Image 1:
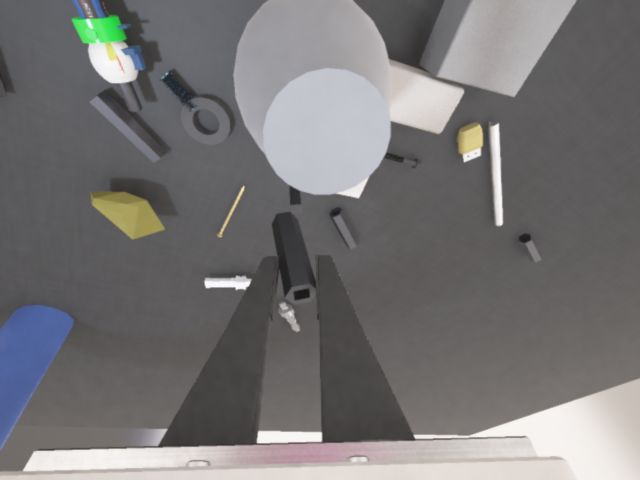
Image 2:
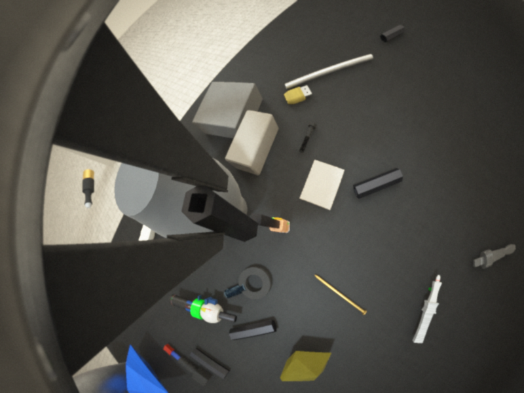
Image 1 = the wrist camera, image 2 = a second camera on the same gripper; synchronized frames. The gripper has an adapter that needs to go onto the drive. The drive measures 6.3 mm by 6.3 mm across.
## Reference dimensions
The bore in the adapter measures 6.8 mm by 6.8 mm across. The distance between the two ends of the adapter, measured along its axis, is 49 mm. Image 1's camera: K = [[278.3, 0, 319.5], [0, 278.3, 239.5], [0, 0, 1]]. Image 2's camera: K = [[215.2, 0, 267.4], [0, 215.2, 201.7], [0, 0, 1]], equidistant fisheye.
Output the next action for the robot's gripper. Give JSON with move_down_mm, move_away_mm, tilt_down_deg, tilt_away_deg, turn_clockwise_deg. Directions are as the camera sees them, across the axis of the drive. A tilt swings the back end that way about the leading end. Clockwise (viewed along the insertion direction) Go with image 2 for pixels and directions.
{"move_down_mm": -6.6, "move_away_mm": -0.2, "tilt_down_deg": 8, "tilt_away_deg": -1, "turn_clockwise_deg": 0}
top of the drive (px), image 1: (296, 209)
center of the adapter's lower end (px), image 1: (284, 221)
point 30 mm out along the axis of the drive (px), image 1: (298, 246)
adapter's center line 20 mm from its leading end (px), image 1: (290, 246)
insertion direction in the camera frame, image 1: [-0.10, -0.68, 0.72]
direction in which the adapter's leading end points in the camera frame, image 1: [-0.23, -0.67, 0.71]
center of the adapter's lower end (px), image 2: (246, 228)
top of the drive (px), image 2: (255, 218)
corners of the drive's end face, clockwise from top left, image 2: (251, 213), (261, 213), (260, 224), (250, 223)
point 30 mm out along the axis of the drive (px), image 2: (235, 213)
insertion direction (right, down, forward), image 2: [0.26, 0.16, 0.95]
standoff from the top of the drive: 11 mm
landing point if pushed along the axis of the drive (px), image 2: (253, 229)
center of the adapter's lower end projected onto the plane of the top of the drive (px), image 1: (284, 208)
